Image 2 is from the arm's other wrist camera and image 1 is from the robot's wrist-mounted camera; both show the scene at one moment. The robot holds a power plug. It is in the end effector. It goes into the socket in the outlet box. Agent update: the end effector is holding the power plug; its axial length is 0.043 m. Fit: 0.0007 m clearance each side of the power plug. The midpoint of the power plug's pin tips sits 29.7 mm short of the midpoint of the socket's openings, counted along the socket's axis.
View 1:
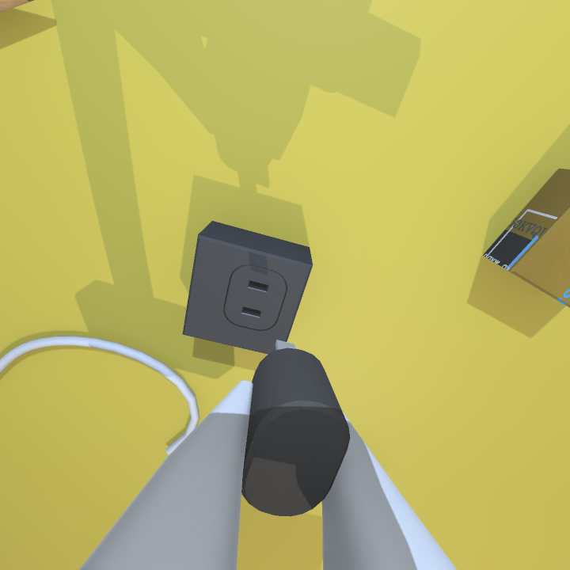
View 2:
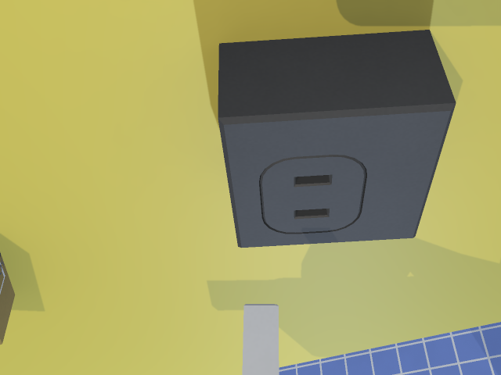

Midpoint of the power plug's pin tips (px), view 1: [279, 360]
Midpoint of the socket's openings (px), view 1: [254, 299]
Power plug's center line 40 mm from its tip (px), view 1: [293, 452]
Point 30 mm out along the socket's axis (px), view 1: [244, 342]
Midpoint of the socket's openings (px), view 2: [312, 198]
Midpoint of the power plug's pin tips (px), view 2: [261, 312]
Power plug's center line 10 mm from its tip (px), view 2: [260, 366]
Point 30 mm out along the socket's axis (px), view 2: [326, 319]
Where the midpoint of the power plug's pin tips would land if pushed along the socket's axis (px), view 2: [256, 190]
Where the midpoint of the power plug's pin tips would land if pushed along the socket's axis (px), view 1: [281, 314]
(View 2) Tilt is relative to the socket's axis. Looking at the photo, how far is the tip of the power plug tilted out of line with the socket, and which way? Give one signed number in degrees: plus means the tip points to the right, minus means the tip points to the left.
4°
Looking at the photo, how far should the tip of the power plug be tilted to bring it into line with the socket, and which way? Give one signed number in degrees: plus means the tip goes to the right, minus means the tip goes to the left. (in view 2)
-4°
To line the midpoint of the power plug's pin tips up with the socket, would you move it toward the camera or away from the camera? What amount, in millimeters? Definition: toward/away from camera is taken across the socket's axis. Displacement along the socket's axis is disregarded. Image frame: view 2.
Away, 4.4 mm
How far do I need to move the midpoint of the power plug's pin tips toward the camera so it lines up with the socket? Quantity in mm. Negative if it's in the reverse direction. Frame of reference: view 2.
-4.4
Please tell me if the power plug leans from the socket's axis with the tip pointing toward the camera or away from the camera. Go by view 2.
Toward
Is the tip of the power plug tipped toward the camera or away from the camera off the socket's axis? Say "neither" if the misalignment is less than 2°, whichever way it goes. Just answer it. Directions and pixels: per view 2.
Toward
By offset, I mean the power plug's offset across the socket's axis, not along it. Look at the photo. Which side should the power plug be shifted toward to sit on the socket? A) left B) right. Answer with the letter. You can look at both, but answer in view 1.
A
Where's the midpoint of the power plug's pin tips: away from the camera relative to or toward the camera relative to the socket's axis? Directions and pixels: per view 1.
Away
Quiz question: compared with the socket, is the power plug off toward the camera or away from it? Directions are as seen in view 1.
Away from it
